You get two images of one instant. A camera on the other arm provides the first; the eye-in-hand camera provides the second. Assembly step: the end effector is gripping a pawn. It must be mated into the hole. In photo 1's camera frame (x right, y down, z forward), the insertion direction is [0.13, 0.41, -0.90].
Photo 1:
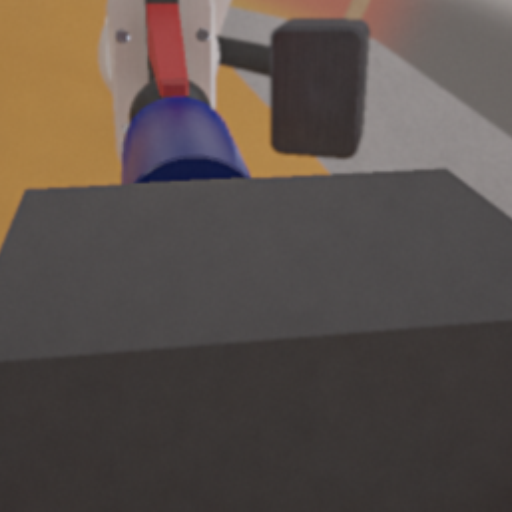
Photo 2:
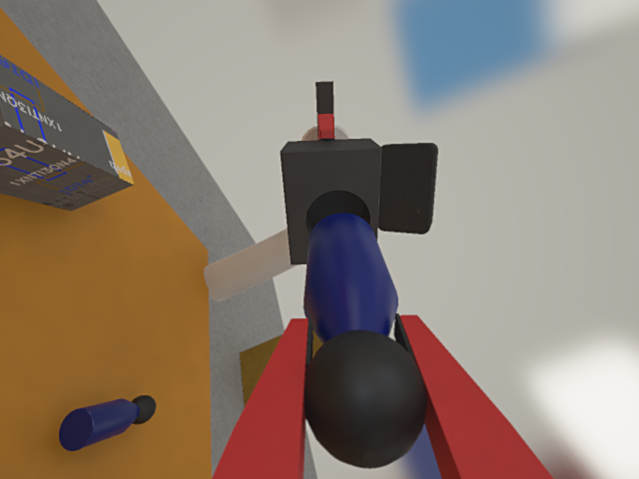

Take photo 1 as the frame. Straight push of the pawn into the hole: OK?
Yes. It's lined up and straight, so slide it straight in.
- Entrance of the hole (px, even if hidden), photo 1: (206, 301)
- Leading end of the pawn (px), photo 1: (192, 224)
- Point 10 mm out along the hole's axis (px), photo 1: (200, 267)
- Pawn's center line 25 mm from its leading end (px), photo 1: (182, 175)
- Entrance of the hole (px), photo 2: (338, 221)
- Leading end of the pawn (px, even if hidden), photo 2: (341, 243)
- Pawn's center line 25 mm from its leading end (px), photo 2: (346, 275)
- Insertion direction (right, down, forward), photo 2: [0.00, -0.43, 0.90]
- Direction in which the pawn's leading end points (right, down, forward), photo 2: [0.00, -0.43, 0.90]
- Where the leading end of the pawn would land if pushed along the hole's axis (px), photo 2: (338, 221)
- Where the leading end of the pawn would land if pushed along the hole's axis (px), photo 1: (207, 299)
